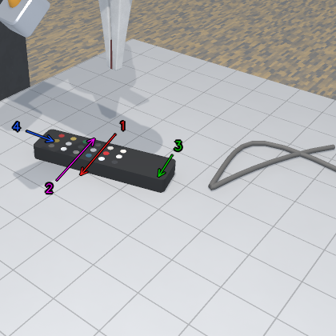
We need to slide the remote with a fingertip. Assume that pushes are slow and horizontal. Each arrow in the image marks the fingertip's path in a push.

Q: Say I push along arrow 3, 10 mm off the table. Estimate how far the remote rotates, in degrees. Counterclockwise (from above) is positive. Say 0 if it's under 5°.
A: -18
